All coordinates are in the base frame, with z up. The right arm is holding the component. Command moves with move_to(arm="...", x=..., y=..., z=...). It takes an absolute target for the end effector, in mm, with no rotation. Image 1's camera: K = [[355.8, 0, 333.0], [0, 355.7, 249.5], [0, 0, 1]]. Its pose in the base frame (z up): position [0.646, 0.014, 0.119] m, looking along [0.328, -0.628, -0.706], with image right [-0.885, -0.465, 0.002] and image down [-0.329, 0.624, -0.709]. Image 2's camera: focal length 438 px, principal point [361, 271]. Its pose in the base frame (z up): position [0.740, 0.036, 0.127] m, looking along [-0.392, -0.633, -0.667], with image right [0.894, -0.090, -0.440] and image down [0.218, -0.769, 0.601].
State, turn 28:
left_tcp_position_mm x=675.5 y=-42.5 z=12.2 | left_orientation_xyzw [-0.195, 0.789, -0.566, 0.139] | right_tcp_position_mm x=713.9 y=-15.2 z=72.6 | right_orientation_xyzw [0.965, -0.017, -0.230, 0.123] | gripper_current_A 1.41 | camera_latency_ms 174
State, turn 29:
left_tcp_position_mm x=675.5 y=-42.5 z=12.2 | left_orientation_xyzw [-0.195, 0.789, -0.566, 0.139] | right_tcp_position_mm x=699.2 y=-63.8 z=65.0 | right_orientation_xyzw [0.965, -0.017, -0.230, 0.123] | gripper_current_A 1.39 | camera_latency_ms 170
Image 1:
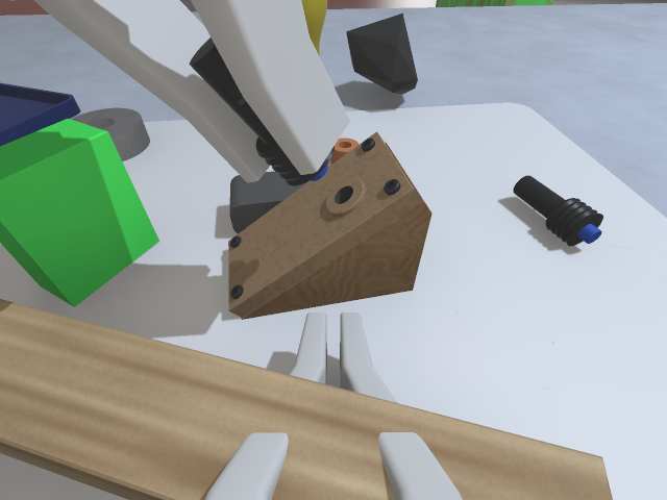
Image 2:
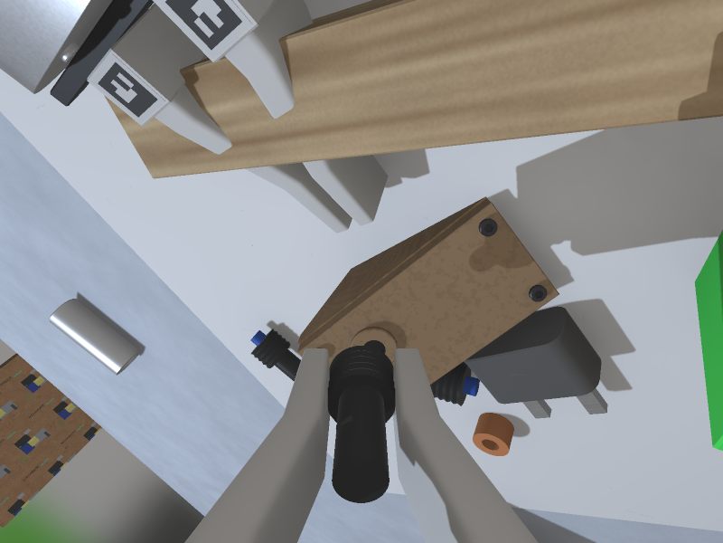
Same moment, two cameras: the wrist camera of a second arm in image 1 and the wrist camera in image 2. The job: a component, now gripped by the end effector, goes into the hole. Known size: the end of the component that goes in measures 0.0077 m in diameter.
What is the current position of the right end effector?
x=699.2 y=-63.8 z=65.0
